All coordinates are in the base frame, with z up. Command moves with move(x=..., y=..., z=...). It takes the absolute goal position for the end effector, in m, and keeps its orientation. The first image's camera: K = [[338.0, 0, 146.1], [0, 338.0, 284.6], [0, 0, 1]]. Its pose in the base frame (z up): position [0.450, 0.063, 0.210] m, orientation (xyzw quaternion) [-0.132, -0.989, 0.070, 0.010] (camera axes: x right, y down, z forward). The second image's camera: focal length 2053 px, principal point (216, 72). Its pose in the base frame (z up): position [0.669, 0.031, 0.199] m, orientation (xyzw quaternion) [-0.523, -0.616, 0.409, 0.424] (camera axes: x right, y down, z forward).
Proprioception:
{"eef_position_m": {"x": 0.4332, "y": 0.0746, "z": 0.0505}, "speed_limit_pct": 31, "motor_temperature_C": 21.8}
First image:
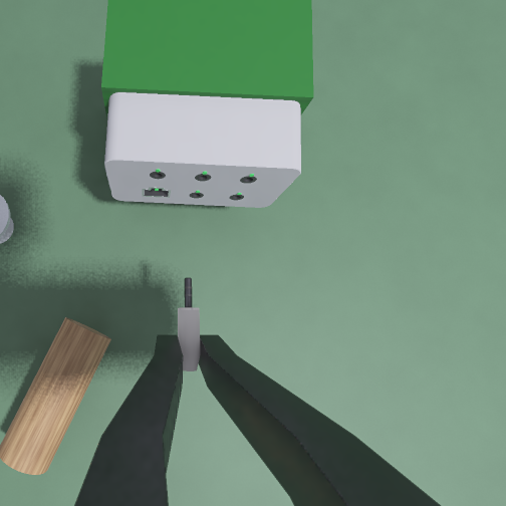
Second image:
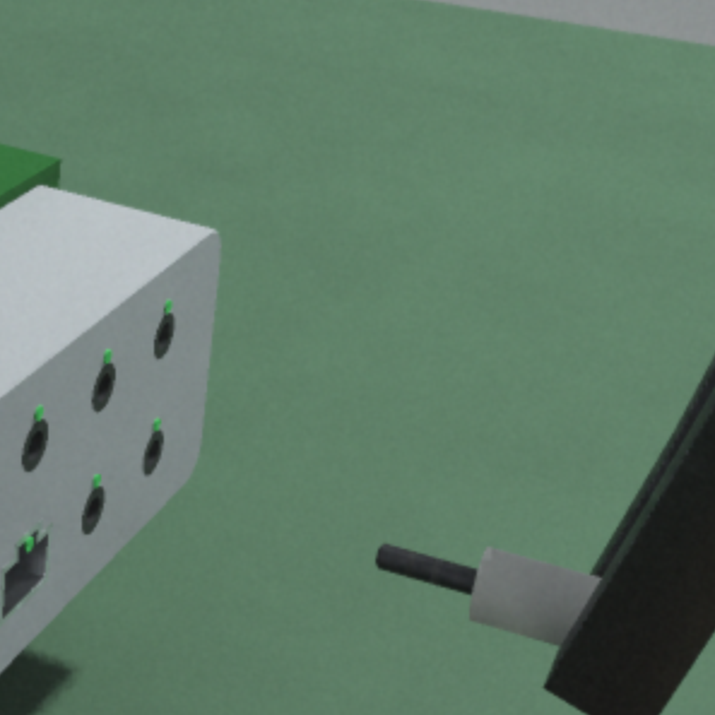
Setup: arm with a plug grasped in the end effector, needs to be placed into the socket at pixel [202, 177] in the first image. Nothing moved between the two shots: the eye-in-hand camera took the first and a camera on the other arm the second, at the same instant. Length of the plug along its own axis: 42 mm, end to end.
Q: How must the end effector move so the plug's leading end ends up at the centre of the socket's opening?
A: move(x=0.4158, y=0.0339, z=0.0611)
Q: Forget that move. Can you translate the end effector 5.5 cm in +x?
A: move(x=0.4882, y=0.0746, z=0.0505)
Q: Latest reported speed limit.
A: 31%
